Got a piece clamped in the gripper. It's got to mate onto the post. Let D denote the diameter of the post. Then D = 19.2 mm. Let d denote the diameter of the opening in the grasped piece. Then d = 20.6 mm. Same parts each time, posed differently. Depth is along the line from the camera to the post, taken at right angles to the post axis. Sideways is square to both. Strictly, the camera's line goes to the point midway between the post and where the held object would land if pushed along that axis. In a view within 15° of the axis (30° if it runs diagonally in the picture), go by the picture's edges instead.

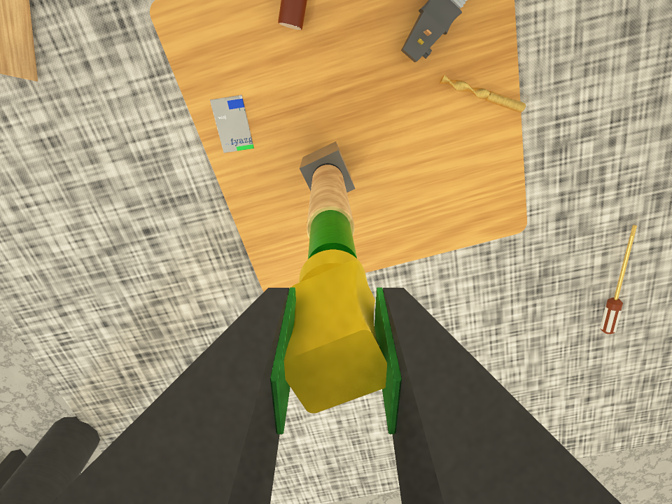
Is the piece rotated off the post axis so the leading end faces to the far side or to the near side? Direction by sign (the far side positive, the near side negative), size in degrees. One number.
0

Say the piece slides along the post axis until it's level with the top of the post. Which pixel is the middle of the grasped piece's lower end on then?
x=331, y=266

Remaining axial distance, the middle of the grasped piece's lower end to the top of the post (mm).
10.5 mm

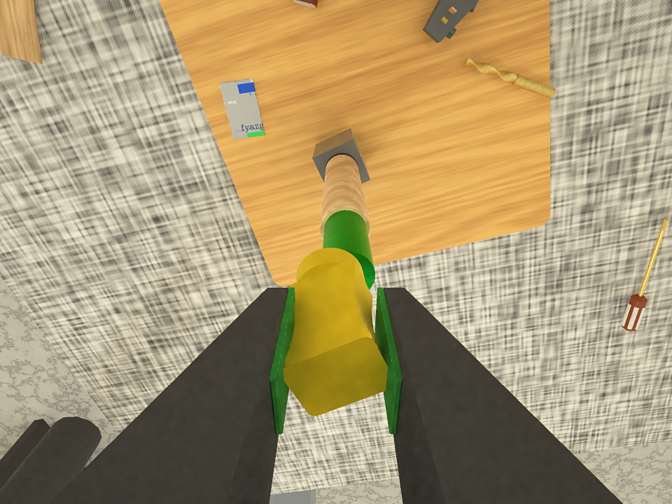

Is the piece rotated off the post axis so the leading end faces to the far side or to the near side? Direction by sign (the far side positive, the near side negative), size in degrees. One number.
0

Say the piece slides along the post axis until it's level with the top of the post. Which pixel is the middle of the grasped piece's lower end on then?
x=329, y=275

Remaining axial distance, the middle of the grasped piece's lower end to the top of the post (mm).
0.9 mm

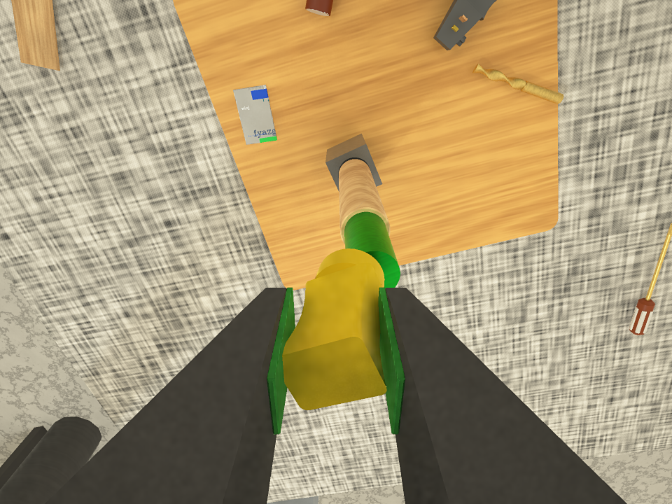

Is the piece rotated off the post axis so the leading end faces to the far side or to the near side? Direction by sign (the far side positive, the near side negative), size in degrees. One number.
1

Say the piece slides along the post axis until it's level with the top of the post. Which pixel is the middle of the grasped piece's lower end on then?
x=350, y=273

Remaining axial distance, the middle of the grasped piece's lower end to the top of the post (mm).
3.5 mm

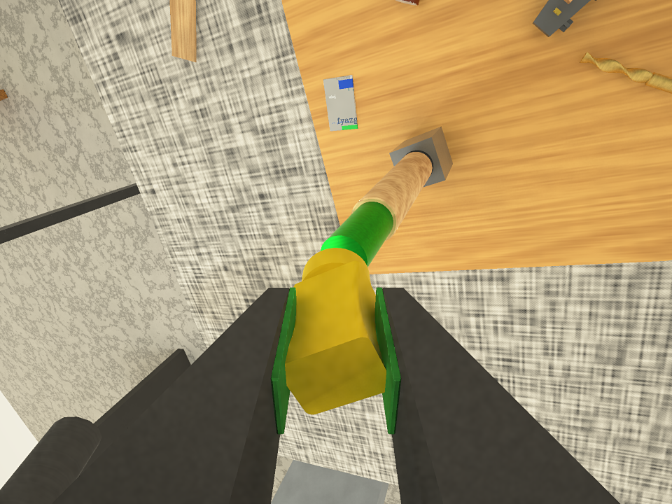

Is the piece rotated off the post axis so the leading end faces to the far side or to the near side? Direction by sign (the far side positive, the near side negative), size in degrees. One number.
13

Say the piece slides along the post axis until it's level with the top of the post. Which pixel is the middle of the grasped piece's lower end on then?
x=349, y=260

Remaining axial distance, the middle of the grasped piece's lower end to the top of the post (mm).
13.3 mm

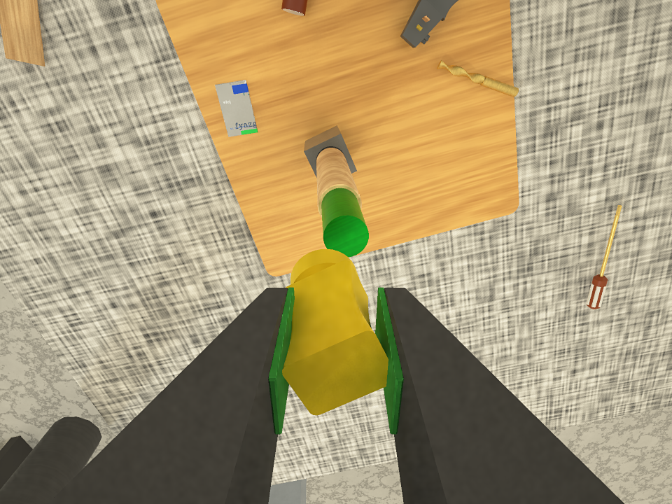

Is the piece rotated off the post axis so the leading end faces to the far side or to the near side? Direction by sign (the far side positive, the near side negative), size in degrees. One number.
0

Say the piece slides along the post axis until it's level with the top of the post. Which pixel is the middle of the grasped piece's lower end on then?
x=322, y=244

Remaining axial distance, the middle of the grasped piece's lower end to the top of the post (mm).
28.7 mm

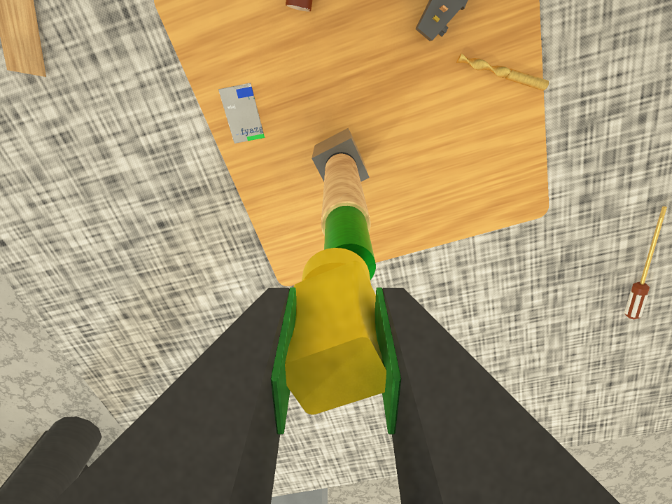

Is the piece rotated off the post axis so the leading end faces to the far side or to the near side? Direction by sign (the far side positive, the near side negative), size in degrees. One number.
0

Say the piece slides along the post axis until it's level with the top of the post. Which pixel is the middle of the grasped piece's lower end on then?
x=335, y=268

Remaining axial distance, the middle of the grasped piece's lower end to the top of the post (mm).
6.4 mm

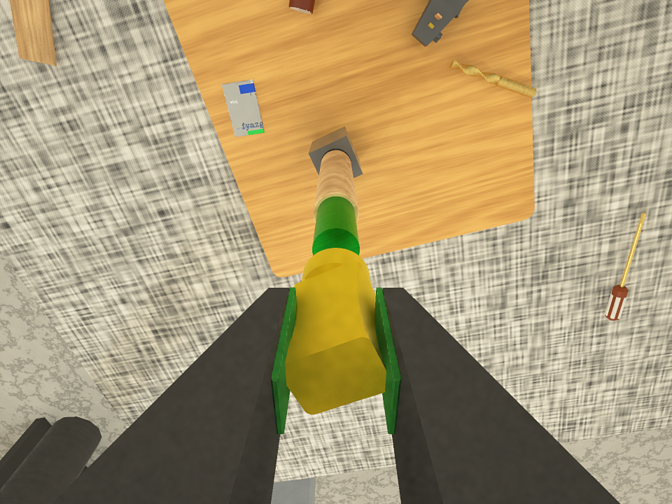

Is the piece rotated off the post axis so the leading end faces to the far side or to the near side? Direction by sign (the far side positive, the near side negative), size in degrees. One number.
0

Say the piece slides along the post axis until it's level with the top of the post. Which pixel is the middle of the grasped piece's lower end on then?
x=336, y=250

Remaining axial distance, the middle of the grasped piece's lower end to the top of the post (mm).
21.4 mm

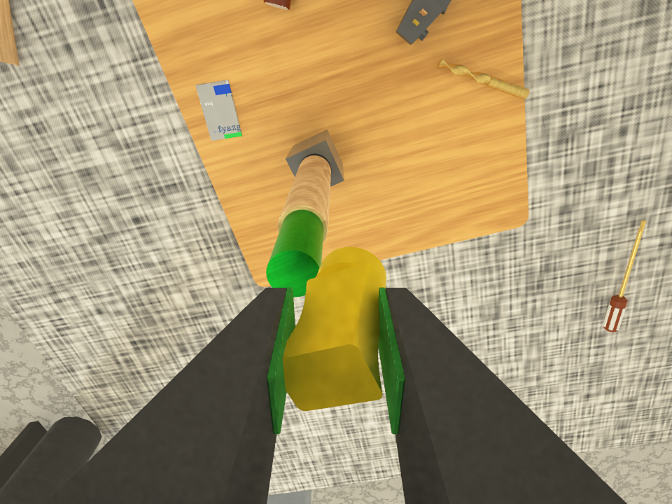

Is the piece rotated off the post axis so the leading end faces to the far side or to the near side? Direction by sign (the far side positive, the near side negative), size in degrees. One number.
-3

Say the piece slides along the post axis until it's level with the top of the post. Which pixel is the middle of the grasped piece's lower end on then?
x=352, y=272

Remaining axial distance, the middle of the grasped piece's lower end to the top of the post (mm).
2.2 mm
